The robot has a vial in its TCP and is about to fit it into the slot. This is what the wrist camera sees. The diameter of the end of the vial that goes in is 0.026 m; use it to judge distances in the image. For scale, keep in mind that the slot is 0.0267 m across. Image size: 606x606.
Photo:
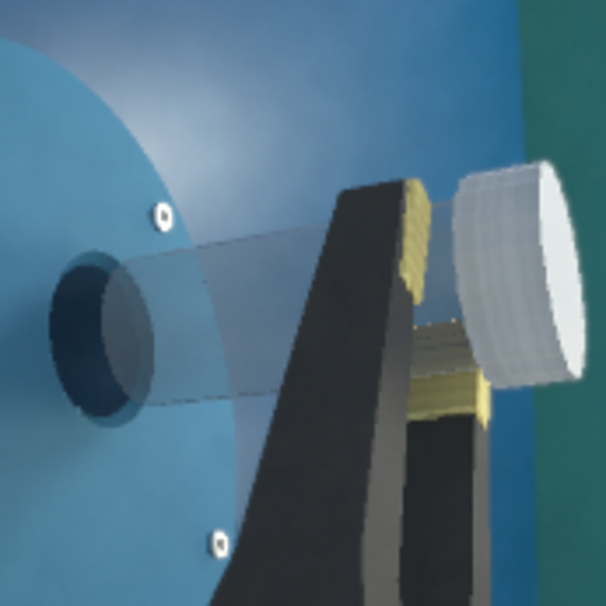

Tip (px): [141, 332]
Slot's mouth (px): [105, 339]
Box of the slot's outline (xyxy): [57, 262, 148, 416]
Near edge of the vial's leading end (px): [102, 338]
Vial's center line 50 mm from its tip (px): [412, 292]
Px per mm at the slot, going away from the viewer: 3.4
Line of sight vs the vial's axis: 56°
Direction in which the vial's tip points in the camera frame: [-0.95, 0.14, 0.27]
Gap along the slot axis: 4.7 mm
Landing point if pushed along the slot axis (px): [120, 335]
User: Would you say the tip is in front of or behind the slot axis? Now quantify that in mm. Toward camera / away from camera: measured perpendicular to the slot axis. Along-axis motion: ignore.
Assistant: Behind, 4.5 mm
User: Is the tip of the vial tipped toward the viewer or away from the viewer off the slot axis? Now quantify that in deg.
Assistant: 0°
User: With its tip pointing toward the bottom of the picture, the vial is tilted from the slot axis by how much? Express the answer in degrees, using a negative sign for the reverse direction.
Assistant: 0
